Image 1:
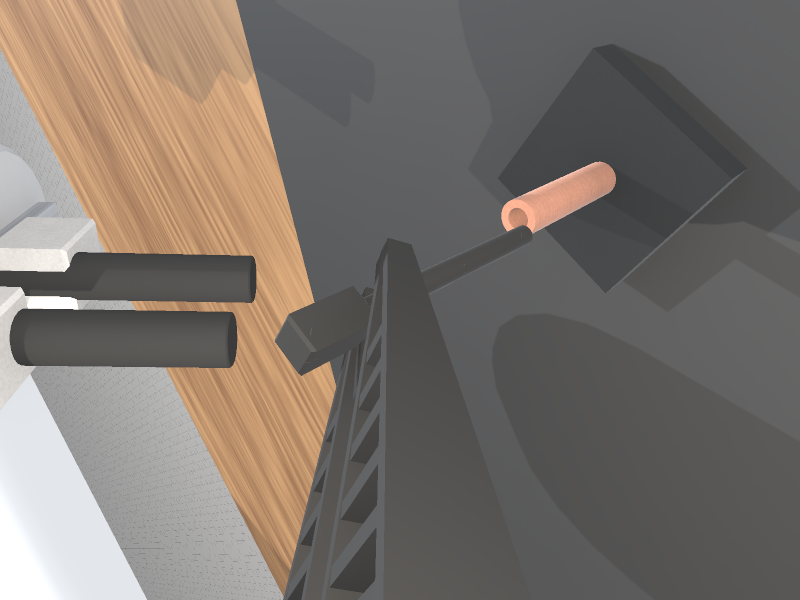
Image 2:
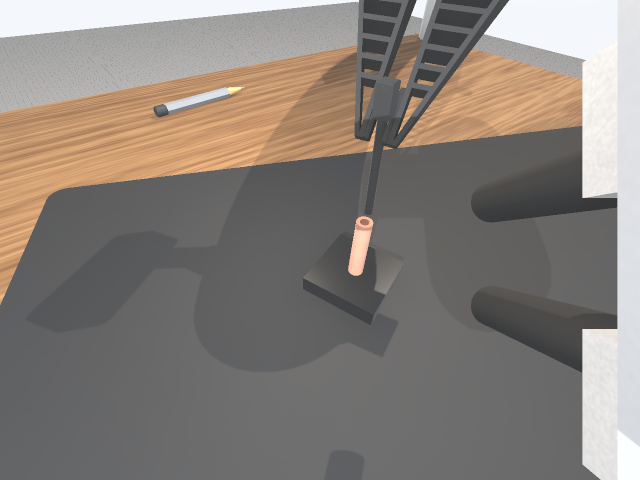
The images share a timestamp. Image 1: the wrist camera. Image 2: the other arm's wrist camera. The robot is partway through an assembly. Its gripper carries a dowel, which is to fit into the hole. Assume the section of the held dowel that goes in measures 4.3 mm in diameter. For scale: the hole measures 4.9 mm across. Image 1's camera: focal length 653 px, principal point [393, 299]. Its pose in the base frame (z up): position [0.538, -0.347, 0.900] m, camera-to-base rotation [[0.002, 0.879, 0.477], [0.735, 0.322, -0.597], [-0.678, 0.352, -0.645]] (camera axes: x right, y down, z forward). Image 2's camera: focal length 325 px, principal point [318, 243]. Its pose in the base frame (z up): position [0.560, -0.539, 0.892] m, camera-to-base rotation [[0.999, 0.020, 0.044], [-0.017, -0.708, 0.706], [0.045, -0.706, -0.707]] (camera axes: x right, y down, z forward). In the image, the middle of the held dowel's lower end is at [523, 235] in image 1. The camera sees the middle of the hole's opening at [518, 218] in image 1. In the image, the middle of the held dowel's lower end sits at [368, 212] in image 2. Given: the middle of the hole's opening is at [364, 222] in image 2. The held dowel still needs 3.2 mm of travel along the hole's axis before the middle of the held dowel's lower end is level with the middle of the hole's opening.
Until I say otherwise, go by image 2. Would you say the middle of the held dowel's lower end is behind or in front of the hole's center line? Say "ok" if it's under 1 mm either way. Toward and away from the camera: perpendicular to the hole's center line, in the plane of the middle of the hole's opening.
Behind
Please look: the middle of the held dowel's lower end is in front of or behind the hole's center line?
Behind
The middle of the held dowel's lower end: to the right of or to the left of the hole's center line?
Right
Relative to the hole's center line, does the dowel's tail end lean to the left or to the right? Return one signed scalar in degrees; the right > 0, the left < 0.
-2
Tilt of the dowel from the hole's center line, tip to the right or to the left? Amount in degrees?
Right, 2°
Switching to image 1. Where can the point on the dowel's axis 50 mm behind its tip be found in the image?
[353, 317]
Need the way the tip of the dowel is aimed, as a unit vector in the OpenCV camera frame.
[0.67, -0.33, 0.66]
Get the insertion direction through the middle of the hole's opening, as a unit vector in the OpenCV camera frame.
[0.68, -0.35, 0.65]
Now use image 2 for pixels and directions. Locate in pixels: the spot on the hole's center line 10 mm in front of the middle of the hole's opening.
[367, 206]
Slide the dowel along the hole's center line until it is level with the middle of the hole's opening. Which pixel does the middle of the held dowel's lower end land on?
[367, 217]
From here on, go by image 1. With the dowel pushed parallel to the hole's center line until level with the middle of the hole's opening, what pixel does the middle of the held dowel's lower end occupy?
[531, 230]
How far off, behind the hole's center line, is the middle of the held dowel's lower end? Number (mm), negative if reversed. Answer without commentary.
-1.8
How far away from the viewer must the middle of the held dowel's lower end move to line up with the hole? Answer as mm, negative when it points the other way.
+1.8
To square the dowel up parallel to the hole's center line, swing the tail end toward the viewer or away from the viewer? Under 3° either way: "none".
none
